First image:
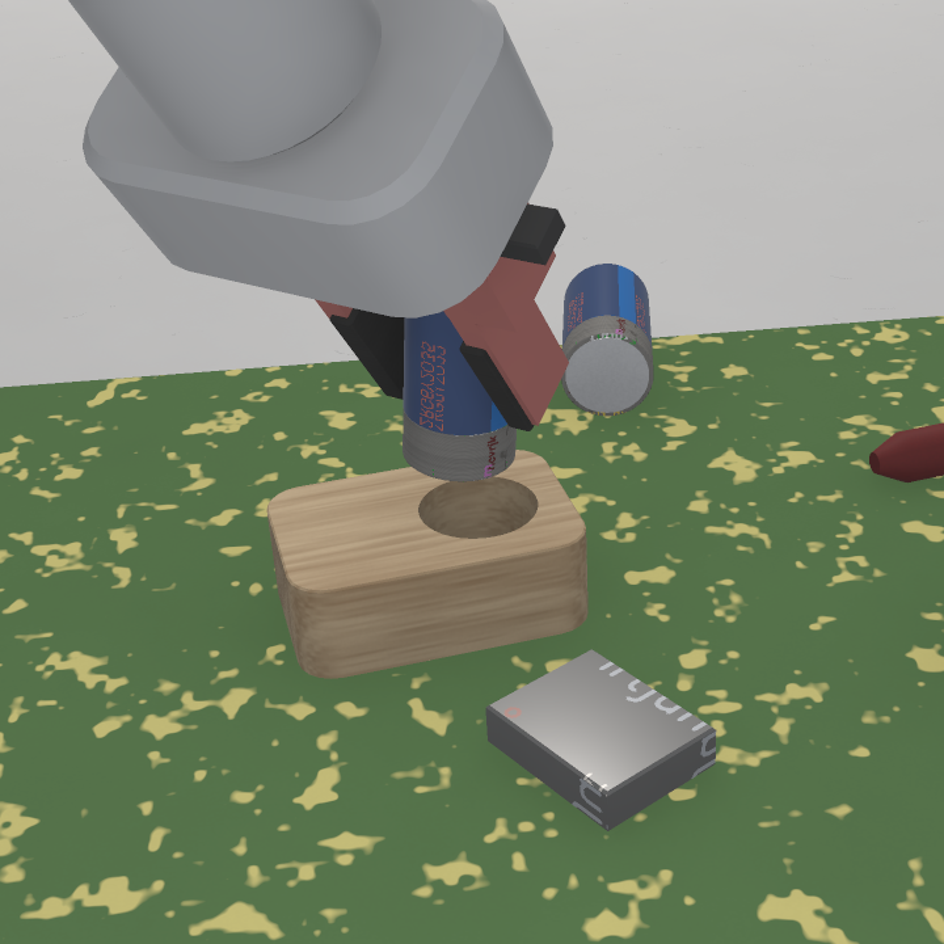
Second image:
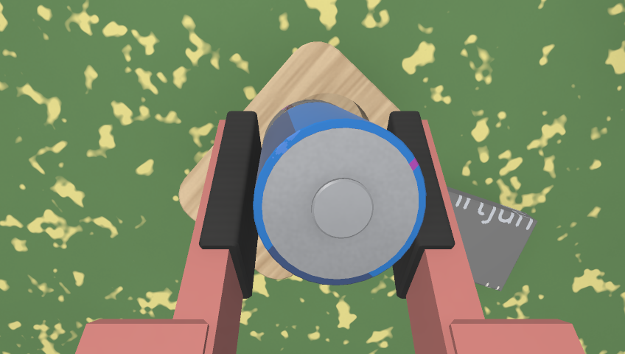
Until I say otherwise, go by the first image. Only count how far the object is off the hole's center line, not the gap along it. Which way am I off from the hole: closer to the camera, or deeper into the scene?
Deeper into the scene.

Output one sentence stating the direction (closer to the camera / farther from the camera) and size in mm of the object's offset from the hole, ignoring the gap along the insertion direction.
The object is 2.7 mm farther from the camera.

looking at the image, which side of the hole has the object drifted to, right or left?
left

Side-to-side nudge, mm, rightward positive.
3.6 mm

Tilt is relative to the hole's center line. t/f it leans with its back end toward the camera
true

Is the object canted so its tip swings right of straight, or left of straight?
Left

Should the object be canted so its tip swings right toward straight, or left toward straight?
Right
